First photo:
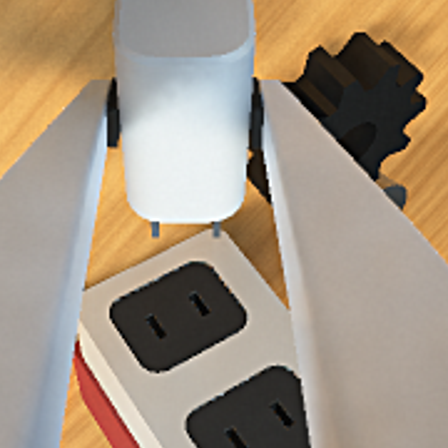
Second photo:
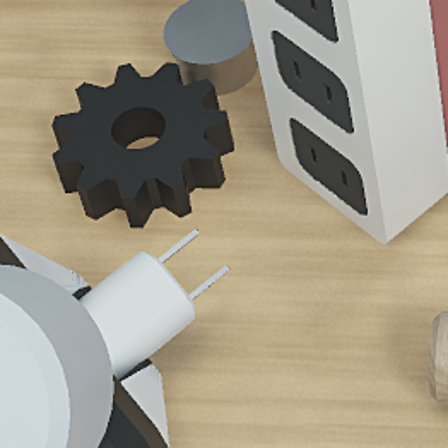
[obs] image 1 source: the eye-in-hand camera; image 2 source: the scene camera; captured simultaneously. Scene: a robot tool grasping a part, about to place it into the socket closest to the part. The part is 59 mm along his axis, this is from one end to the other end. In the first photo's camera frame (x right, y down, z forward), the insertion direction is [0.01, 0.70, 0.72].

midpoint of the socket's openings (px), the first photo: (178, 314)
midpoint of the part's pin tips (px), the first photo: (185, 226)
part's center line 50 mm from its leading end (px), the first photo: (184, 51)
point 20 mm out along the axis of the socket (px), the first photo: (177, 271)
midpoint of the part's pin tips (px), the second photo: (211, 250)
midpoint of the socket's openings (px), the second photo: (328, 167)
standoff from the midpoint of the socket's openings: 42.6 mm
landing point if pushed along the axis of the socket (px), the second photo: (326, 159)
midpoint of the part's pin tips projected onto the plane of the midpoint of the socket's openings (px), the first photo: (185, 326)

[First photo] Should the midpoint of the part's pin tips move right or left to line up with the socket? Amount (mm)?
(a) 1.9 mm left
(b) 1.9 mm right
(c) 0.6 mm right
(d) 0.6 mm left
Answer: a

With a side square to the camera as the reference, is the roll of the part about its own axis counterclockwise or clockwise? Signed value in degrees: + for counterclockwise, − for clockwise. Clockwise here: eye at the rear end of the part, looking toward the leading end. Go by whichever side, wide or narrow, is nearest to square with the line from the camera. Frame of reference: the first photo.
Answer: 0

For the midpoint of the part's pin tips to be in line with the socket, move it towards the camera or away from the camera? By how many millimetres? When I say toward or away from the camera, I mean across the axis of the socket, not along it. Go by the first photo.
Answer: away, 3.4 mm

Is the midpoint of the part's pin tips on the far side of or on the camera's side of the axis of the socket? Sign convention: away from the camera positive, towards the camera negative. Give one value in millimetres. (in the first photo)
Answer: -3.4

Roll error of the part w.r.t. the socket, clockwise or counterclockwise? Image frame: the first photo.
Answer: clockwise

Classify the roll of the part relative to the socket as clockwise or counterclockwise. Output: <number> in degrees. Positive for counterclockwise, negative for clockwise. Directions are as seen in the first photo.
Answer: -32

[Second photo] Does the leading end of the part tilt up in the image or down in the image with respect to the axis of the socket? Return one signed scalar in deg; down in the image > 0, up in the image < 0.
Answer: 0

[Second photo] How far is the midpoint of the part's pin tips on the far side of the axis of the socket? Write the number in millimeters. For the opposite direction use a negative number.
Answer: -3.3

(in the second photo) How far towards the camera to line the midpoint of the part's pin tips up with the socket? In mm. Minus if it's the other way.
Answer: -3.3
